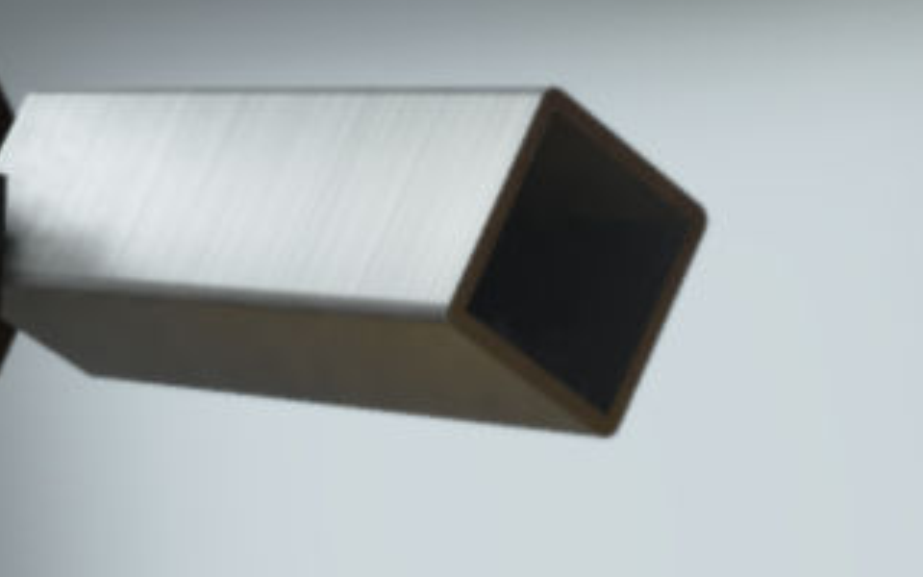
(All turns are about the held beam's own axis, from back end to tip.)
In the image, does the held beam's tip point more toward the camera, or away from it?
Toward

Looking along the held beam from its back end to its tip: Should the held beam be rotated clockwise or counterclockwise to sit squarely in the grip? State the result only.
Clockwise

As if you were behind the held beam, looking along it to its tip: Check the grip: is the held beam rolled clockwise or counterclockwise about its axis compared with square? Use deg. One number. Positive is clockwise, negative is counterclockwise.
-26

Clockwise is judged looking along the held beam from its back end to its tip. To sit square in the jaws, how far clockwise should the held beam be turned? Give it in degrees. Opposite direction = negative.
26
